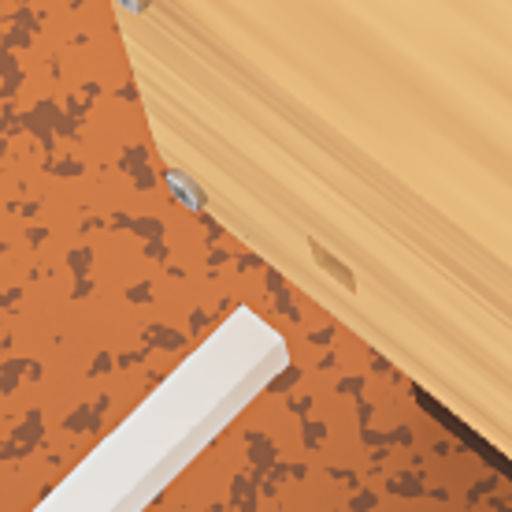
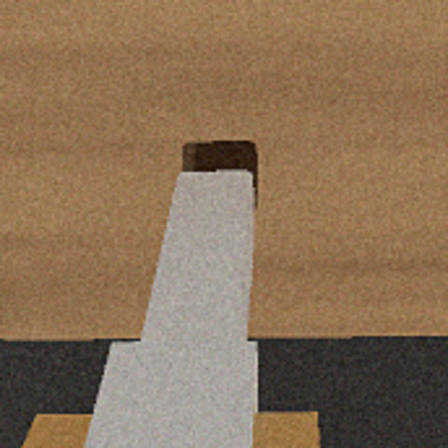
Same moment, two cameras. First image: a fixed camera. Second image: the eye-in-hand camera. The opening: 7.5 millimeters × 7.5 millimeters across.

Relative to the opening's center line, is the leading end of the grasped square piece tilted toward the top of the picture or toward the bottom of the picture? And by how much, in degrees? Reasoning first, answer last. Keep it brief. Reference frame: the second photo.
Leading end at [215, 208]
50 mm back along its center line: [189, 386]
If it were straight, that would be at [189, 386]
The difference has a component of 0.0 px toward the top of the picture
At about 13.11 px/mm, that's 0.0 / 13.11 = 0.0 mm
Its back end leans asin(0.0 / 50) = 0° that way
=> 0 deg
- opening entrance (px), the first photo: [333, 266]
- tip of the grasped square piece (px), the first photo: [265, 333]
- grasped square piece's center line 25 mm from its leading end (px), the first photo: [119, 478]
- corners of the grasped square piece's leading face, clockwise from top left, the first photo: [240, 303], [283, 337], [290, 363], [248, 329]
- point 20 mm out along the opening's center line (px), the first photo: [218, 380]
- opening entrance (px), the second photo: [220, 177]
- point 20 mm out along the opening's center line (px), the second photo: [212, 231]
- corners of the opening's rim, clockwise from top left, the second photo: [181, 141], [256, 140], [258, 213], [183, 214]
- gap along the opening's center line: 11.8 mm
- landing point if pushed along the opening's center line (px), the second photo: [220, 177]
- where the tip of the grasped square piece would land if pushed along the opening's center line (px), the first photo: [333, 266]
